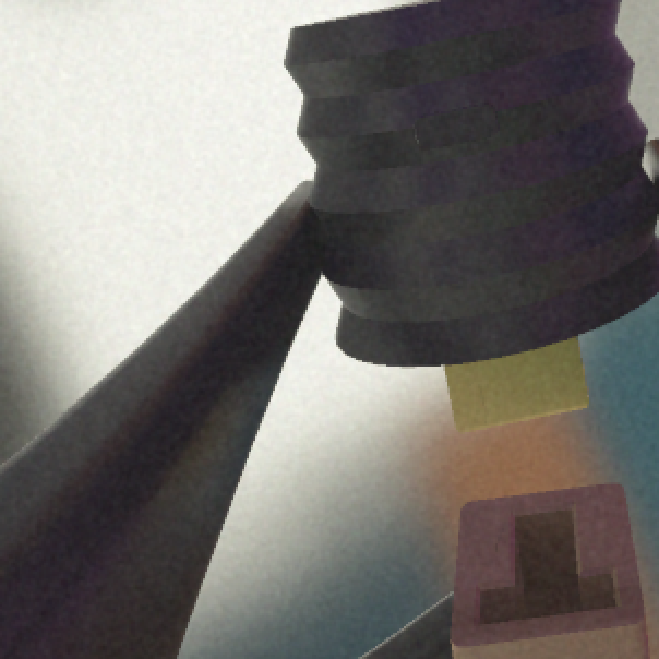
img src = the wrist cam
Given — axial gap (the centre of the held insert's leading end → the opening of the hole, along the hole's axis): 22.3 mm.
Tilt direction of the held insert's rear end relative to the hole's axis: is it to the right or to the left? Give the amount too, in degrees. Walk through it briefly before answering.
Tip at (524,390)
30 mm back along its center line: (477,142)
If it were straight, that would be at (495,149)
The difference has a component of 17.6 px to the left
At about 8.57 px/mm, that's 17.6 / 8.57 = 2.1 mm
Its rear end leans asin(2.1 / 30) = 4° that way, so its tip points to the right
Final answer: 4° left
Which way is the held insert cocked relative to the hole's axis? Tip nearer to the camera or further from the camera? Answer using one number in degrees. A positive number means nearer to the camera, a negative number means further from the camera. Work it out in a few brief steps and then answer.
If it were straight, the held insert would be seen about 57° from end-on
It's seen about 65° from end-on
Its rear end leans 65 - 57 = 8° further from the camera, so its tip points nearer to the camera
Final answer: 8
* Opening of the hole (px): (545,556)
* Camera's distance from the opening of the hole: 13.1 cm
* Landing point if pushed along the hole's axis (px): (545,557)
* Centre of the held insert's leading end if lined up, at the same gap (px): (524,389)
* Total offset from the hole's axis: 0.1 mm
